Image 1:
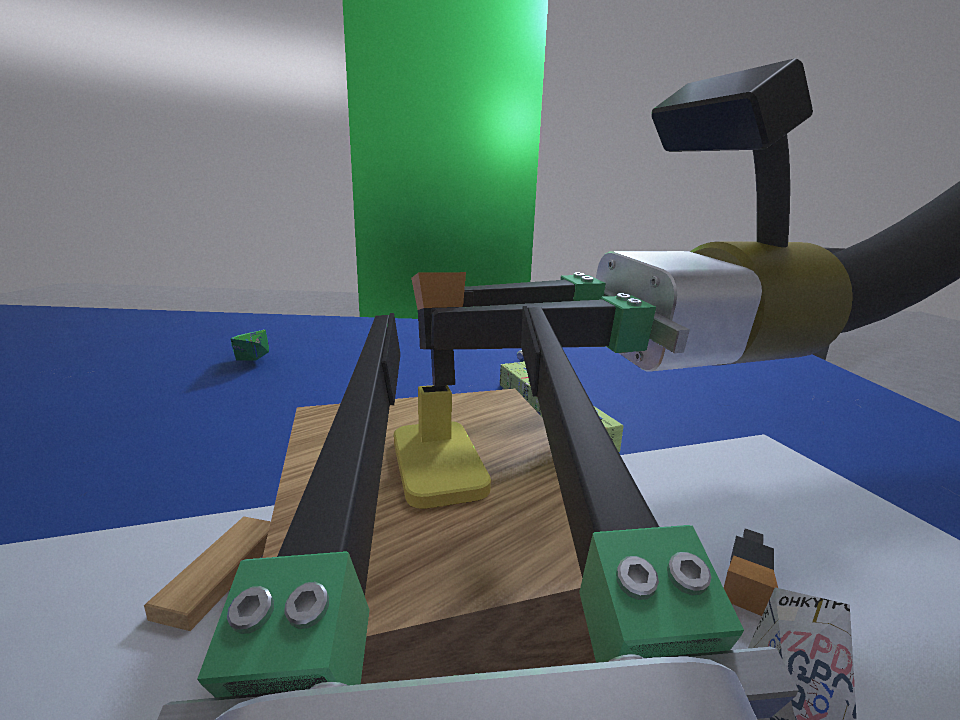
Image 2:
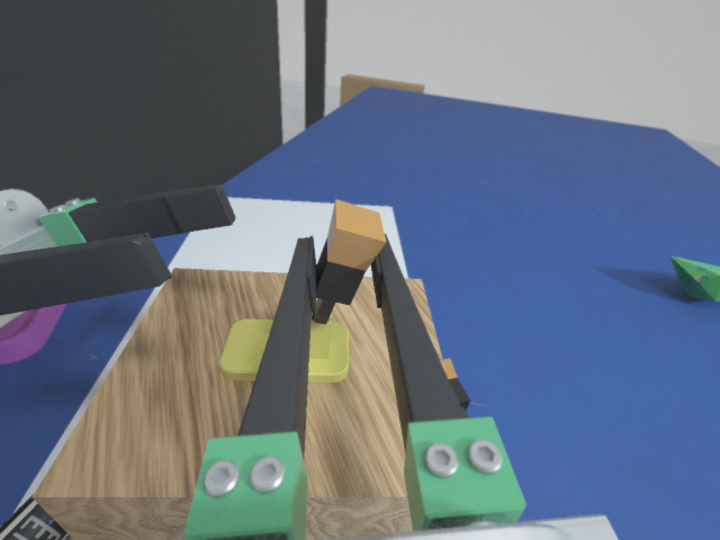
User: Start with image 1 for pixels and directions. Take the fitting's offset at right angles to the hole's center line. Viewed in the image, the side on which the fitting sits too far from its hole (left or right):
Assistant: Right

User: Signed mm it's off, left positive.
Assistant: -4 mm

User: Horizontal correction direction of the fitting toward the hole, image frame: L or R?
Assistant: L

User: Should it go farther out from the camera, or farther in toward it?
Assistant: Farther in toward the camera, 1 mm.

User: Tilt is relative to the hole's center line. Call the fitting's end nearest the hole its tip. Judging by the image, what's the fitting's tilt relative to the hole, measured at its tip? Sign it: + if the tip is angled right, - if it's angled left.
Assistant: 3°

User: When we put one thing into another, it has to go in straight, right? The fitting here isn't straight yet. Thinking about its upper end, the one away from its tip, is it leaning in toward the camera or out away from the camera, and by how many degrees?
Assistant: Out away from the camera, 15 degrees.

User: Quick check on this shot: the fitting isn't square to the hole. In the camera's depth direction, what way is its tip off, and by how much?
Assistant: Toward the camera, 15°

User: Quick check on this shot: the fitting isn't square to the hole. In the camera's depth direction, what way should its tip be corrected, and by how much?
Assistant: Away from the camera, 15°
